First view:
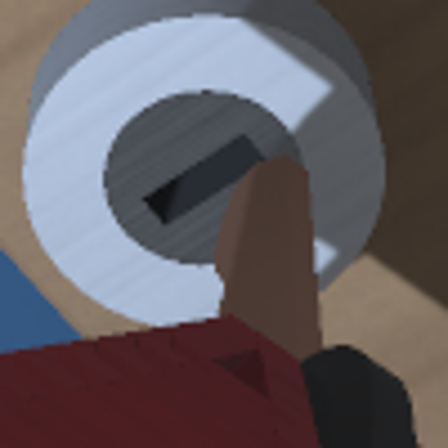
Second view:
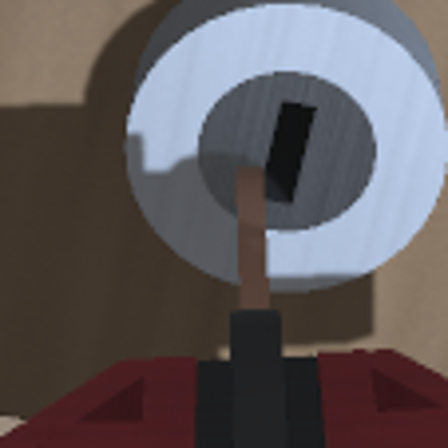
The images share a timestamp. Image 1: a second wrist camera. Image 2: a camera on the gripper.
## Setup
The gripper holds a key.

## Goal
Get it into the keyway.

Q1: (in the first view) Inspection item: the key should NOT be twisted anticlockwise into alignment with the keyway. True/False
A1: True
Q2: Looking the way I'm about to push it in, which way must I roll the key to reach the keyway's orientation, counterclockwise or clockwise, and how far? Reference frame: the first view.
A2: Clockwise, 14.2°.
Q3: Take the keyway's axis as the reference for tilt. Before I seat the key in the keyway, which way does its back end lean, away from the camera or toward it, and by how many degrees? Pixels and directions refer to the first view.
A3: Toward the camera, by 1.7 degrees.
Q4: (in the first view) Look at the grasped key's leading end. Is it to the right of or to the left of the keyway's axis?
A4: Right
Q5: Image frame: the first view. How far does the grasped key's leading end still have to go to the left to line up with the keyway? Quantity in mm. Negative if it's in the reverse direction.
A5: 3.7
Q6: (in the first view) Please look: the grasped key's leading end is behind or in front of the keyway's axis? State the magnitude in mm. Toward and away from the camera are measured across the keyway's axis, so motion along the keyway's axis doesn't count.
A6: Behind, 0.4 mm
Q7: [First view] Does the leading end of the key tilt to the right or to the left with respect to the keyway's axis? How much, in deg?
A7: Right, 1.3 deg
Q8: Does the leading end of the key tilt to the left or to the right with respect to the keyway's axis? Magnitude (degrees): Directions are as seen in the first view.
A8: Right, 1.3 deg
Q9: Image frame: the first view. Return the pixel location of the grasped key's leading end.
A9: (257, 182)
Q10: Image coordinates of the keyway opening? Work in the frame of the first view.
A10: (204, 179)
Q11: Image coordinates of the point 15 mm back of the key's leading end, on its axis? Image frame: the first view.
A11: (262, 291)
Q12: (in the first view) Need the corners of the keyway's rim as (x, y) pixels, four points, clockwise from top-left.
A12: (141, 198), (244, 132), (267, 160), (165, 226)
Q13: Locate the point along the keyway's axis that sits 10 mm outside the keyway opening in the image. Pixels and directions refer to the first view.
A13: (207, 253)
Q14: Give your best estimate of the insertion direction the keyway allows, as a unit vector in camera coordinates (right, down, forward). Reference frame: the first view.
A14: [-0.02, -0.35, 0.94]
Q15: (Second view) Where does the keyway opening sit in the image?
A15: (286, 152)
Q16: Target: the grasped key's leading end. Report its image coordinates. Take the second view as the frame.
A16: (249, 180)
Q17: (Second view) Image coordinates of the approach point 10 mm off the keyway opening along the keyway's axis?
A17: (286, 213)
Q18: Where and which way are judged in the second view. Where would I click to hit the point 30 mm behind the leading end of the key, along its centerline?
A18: (258, 390)
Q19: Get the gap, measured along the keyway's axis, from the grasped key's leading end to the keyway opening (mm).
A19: 0.2 mm
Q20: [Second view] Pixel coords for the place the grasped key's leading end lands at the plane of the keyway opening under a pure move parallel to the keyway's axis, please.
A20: (249, 179)
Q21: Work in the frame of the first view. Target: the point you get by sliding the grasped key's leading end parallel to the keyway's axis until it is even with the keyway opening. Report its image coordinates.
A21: (257, 181)
